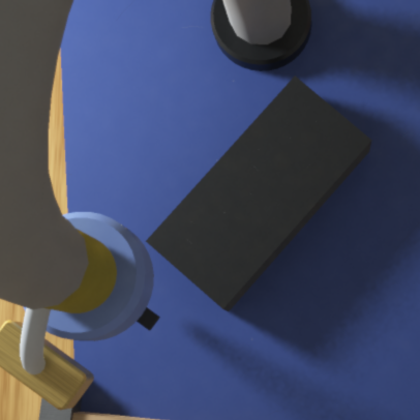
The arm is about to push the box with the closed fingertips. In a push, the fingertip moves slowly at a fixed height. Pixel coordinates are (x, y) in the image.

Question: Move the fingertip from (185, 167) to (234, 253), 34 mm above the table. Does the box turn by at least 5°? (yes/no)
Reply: yes
